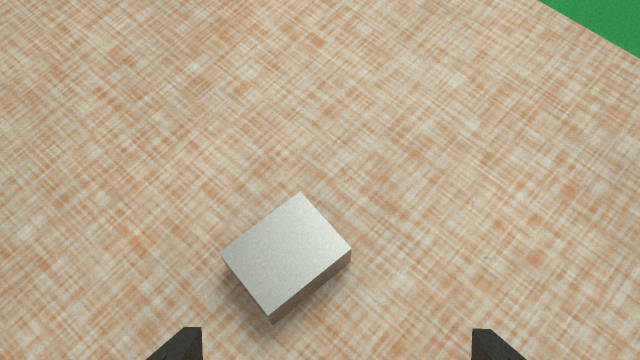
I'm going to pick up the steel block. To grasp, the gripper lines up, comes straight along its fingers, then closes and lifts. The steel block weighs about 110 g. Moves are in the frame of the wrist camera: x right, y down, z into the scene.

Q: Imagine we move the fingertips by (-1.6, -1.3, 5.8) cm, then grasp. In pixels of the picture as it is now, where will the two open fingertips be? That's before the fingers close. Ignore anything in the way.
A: (190, 260) and (378, 260)

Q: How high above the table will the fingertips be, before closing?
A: 0.7 cm

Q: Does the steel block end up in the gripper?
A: Yes

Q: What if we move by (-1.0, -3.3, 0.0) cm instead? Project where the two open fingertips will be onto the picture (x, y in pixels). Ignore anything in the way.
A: (159, 211) and (428, 211)
